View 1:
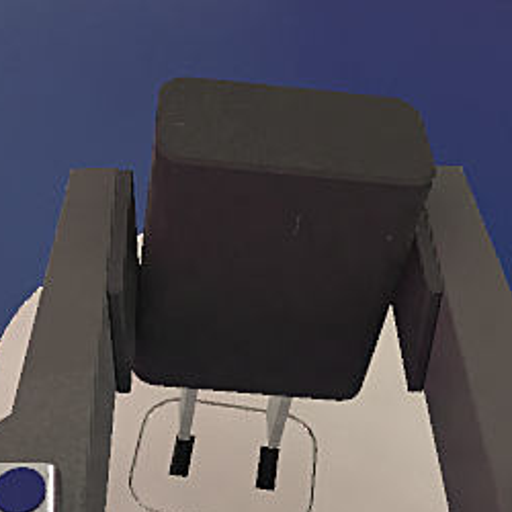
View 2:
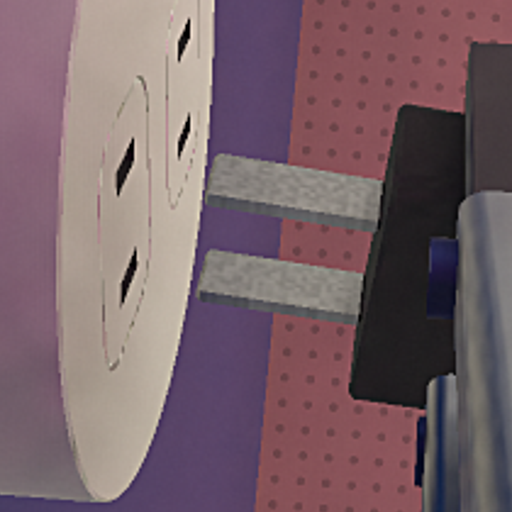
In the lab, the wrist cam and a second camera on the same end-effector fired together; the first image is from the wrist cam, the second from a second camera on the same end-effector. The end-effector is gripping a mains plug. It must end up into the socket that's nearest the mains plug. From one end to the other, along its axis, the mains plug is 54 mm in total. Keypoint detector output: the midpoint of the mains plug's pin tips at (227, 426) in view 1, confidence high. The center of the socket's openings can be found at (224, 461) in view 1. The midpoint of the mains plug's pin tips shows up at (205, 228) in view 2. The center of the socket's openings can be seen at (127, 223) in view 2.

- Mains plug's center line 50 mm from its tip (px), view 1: (289, 150)
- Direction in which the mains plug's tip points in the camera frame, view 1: [-0.11, 0.75, 0.66]
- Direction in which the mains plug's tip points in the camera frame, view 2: [-0.98, -0.16, -0.10]
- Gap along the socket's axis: 7.6 mm
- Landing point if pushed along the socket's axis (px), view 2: (128, 220)
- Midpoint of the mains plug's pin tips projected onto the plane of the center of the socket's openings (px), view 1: (225, 458)
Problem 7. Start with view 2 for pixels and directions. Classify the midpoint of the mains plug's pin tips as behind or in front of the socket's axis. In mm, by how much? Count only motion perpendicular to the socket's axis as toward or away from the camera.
Behind, 0.4 mm
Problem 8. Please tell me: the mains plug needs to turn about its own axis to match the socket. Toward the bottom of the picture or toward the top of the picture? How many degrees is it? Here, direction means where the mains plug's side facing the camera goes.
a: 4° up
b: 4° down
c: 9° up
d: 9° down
c
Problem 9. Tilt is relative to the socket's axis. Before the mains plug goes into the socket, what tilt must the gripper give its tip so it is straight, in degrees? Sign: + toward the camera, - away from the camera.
-3°
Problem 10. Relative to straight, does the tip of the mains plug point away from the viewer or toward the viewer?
toward
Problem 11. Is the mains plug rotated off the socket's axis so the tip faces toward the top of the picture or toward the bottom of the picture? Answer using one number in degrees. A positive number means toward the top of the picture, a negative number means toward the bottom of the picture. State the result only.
4
